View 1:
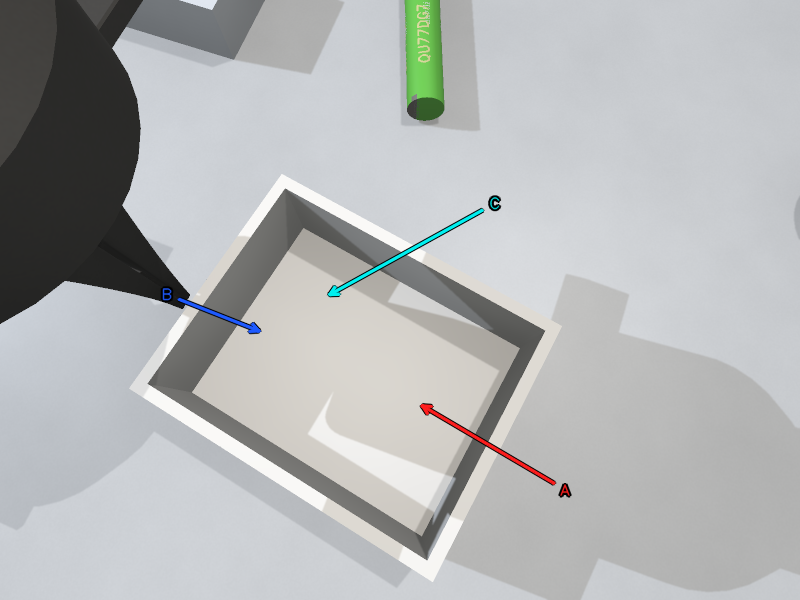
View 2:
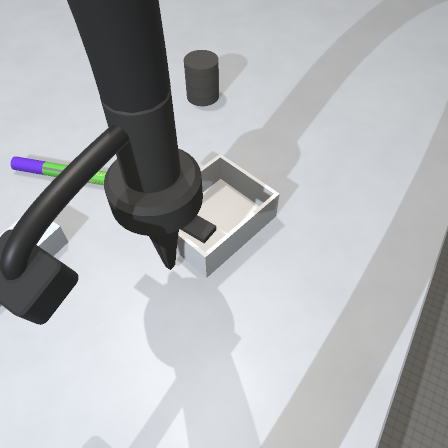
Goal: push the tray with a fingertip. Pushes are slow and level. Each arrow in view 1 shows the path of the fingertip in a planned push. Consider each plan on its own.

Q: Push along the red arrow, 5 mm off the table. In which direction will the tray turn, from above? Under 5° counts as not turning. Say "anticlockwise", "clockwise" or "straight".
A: straight

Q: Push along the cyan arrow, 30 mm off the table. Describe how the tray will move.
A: It slides, and turns counterclockwise by about 20° (seen from above).

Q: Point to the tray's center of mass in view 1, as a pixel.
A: (355, 366)
